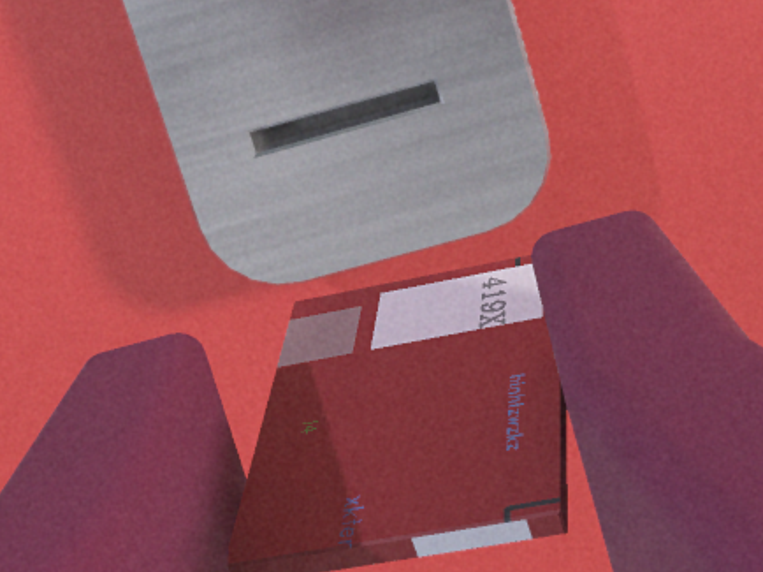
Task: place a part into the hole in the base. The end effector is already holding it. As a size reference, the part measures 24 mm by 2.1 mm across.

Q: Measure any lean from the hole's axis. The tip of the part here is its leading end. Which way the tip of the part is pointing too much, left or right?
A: It points too much to the right.
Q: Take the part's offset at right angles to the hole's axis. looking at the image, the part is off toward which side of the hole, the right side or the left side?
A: the right side
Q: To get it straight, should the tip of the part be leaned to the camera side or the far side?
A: Lean it 12.0° to the far side.
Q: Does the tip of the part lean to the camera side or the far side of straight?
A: It leans to the camera side, by 12.0°.
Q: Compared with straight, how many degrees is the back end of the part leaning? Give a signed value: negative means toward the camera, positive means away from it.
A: +12.0°
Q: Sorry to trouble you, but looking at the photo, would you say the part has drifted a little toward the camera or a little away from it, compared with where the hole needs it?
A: toward
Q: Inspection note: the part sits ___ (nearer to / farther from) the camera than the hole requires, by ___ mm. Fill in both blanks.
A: Nearer to, 4.7 mm
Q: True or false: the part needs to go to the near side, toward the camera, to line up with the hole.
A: False
